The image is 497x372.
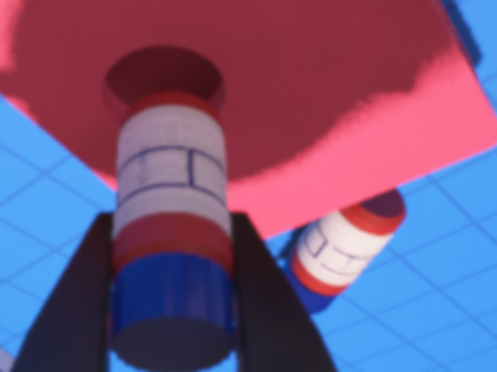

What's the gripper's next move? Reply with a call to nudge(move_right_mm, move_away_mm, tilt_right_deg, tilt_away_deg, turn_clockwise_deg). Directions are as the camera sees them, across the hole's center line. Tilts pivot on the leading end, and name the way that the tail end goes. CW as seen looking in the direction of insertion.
nudge(-1.6, 0.8, 0, 0, 0)
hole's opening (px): (163, 94)
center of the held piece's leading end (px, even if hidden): (171, 123)
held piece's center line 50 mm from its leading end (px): (172, 333)
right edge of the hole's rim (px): (225, 94)
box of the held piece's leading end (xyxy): [129, 92, 212, 151]
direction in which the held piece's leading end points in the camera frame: [0.00, -0.74, 0.67]

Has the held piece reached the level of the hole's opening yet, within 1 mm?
no
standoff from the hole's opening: 10.1 mm
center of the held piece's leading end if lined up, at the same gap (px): (163, 126)
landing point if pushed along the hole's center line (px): (170, 91)
